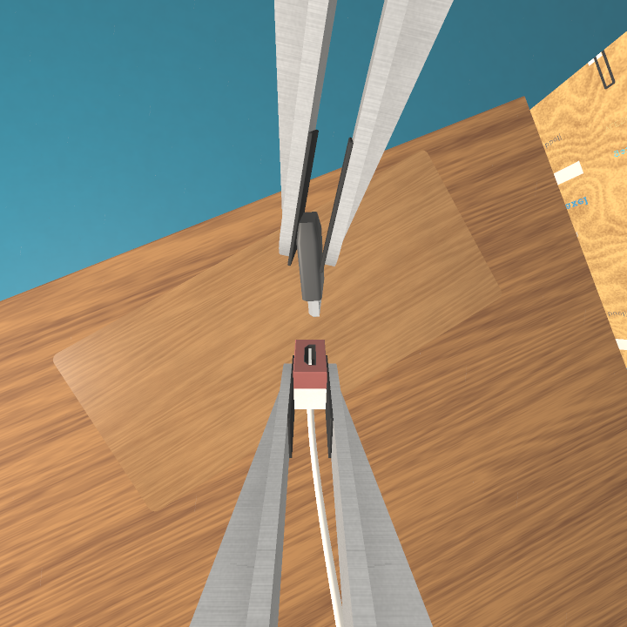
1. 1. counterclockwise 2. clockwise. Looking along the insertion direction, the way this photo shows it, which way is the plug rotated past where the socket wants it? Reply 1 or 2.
2
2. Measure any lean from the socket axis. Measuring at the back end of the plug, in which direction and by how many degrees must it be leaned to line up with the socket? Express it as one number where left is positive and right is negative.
-4°
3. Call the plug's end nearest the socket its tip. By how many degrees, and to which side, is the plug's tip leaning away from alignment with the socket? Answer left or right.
4 degrees, right
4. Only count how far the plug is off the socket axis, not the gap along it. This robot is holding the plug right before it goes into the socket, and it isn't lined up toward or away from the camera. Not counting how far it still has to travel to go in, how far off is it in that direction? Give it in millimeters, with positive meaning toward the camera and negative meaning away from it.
-1.7 mm
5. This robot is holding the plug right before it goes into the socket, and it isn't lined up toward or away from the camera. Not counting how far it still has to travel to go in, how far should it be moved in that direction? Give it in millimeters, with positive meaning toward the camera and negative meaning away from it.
+1.7 mm
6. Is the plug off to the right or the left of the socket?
It's off to the right.
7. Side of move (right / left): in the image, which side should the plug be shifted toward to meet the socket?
Left
